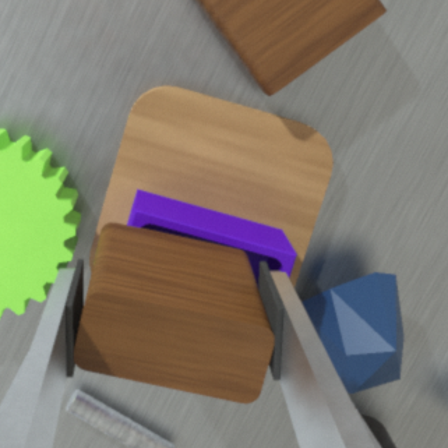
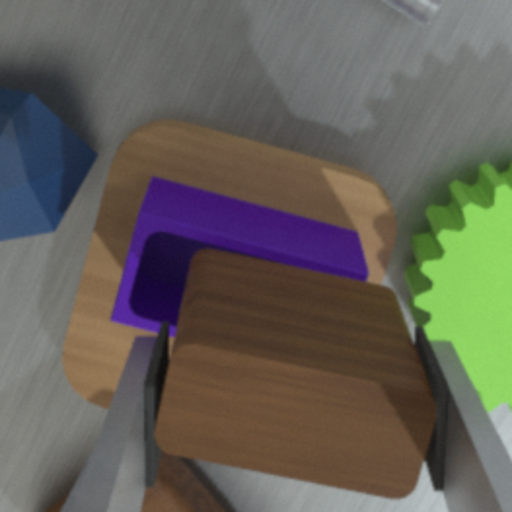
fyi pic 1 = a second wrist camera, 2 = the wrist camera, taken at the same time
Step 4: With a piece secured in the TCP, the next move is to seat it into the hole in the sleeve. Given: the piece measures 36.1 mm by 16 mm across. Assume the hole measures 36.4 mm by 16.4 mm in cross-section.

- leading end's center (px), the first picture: (169, 267)
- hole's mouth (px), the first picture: (204, 272)
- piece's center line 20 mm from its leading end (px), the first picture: (171, 301)
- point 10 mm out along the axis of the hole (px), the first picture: (207, 286)
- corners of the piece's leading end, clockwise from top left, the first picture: (103, 219), (250, 251), (234, 313), (89, 282)
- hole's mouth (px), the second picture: (238, 297)
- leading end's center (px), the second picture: (287, 310)
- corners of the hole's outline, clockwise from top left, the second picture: (148, 226), (353, 282), (326, 366), (124, 313)
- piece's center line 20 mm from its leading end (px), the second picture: (291, 358)
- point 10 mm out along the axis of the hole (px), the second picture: (237, 321)
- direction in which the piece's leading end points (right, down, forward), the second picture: [-0.01, -0.21, 0.98]
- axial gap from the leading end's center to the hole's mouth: 1.4 mm
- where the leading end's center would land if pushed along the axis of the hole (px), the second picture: (287, 307)
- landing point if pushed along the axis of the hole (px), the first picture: (169, 265)

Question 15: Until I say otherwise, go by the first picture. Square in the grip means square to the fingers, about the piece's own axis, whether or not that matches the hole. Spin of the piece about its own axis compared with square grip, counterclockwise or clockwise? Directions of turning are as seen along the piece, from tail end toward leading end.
clockwise

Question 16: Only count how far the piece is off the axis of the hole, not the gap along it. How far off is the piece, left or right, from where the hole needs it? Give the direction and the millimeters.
8.1 mm left

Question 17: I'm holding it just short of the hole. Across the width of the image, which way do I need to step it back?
To the right.

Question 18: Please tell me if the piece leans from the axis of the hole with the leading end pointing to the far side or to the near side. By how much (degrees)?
2 deg to the near side

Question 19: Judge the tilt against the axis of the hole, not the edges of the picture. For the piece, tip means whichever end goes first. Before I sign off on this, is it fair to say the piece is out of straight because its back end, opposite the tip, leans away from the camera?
Yes

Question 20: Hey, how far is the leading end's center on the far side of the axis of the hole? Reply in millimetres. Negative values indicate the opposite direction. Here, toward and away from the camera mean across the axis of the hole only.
-2.9
